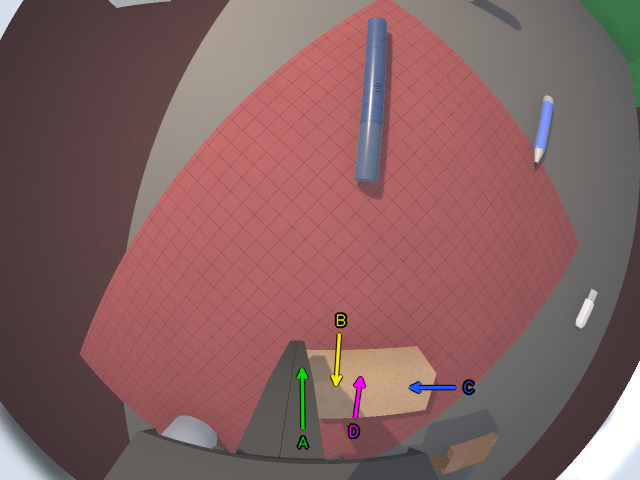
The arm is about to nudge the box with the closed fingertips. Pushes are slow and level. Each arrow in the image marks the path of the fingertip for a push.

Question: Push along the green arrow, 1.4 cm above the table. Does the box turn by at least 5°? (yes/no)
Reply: yes

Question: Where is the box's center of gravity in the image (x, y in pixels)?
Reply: (362, 382)
